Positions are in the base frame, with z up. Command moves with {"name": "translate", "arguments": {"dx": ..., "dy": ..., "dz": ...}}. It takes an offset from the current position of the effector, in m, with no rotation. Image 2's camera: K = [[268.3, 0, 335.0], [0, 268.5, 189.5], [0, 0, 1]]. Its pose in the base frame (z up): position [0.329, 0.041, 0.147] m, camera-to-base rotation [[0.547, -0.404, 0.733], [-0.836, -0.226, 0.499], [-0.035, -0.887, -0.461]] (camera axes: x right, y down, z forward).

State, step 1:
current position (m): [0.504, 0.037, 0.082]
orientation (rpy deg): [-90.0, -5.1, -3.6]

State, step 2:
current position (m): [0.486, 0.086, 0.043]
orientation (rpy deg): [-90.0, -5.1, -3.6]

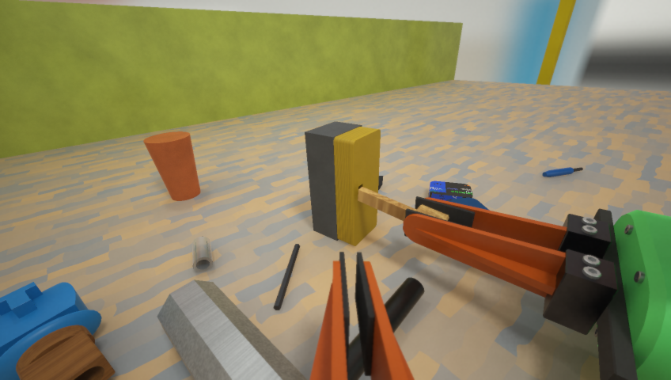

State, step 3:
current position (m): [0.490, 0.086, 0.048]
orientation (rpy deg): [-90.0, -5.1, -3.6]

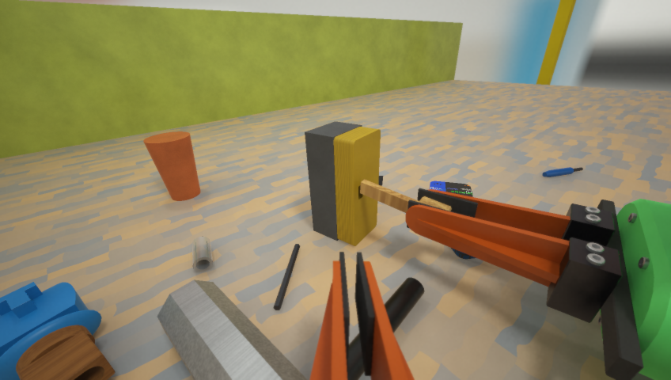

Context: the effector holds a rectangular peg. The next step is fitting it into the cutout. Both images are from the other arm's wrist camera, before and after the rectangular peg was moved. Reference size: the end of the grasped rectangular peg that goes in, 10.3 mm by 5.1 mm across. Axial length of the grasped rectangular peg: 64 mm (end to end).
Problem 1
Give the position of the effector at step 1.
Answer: [0.504, 0.037, 0.082]

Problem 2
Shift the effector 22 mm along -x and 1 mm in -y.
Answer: {"name": "translate", "arguments": {"dx": -0.022, "dy": -0.001, "dz": 0.000}}

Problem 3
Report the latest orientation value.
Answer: [-90.0, -5.1, -3.6]
